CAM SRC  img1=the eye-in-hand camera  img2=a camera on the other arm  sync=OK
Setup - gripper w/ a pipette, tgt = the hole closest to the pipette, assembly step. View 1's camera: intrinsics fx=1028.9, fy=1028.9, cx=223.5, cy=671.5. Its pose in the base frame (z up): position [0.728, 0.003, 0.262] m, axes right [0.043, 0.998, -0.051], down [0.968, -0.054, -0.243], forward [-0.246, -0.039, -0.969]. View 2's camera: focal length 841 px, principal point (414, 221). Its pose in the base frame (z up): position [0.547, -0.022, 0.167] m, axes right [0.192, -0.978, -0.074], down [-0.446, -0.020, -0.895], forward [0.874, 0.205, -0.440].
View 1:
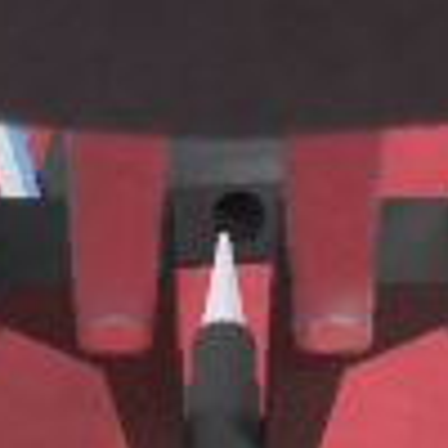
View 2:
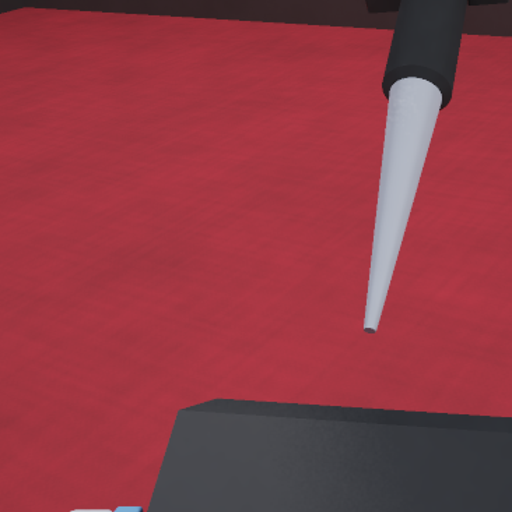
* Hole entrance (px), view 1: (238, 217)
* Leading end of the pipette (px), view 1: (223, 237)
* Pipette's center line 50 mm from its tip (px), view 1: (223, 410)
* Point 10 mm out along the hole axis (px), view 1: (240, 244)
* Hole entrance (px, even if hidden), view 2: (331, 427)
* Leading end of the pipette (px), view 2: (369, 330)
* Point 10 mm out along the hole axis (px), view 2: (349, 339)
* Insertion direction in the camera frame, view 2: [-0.13, 0.82, -0.56]
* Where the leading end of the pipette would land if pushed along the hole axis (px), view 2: (352, 423)
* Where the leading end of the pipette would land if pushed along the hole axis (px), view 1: (223, 209)
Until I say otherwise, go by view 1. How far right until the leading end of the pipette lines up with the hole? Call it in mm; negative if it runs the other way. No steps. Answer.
2.6
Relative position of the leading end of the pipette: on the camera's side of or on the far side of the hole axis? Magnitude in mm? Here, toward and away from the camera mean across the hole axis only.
Camera's side, 1.5 mm
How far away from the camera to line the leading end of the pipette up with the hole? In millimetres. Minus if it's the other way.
1.5
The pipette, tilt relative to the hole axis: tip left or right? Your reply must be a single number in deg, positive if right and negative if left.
0.8
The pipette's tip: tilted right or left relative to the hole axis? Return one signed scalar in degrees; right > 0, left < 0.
0.8
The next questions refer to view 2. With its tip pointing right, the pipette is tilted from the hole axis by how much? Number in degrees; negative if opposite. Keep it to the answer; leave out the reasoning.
-0.6
